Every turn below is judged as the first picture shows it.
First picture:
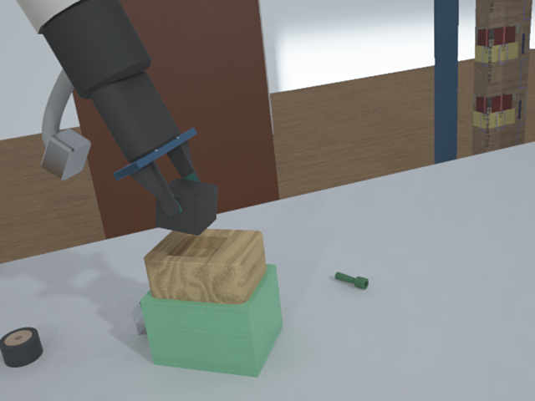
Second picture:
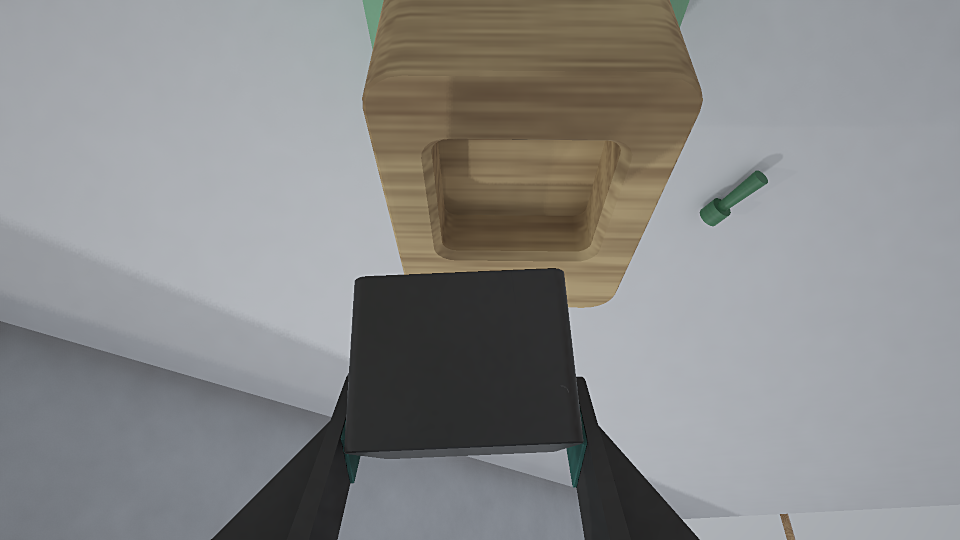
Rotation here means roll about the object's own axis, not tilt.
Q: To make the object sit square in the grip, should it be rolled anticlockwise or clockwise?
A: clockwise
